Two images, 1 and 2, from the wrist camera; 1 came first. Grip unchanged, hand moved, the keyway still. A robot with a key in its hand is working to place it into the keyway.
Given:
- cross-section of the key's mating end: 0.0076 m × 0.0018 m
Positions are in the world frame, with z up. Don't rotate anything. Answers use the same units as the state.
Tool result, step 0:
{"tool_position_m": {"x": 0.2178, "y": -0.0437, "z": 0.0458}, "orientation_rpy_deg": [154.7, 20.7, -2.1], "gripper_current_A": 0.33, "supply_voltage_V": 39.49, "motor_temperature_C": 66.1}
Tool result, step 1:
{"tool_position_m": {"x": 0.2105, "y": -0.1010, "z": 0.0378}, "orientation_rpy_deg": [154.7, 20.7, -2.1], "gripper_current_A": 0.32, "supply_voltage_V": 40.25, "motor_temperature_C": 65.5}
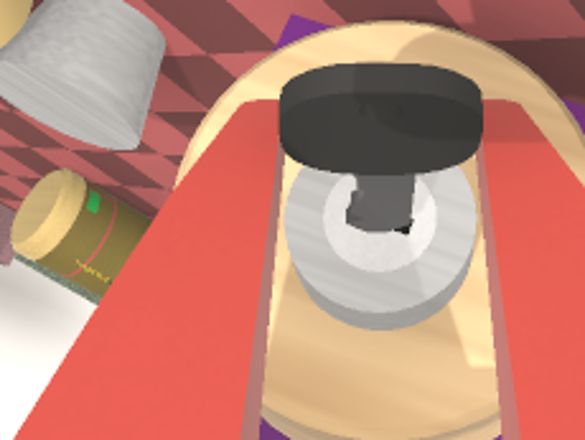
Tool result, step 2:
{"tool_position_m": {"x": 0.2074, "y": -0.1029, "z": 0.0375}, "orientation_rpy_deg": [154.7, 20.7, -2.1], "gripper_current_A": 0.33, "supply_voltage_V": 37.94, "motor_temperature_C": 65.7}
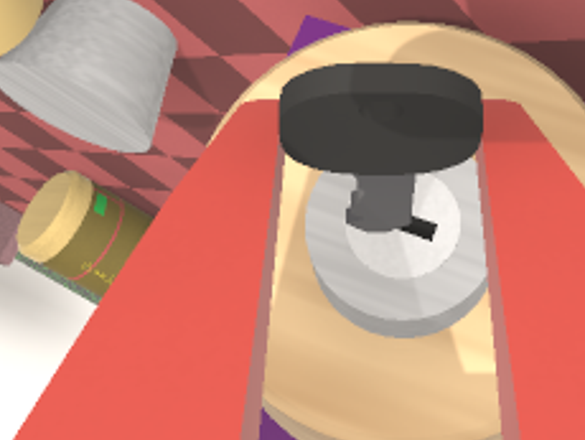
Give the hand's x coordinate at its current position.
0.2074 m
